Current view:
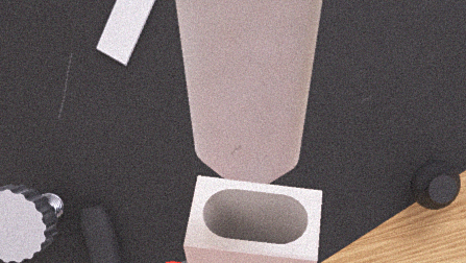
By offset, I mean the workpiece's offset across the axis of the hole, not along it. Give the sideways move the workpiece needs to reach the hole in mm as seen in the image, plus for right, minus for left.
+1.3 mm
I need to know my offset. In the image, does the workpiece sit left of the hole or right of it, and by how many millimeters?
Left of it, 1.3 mm
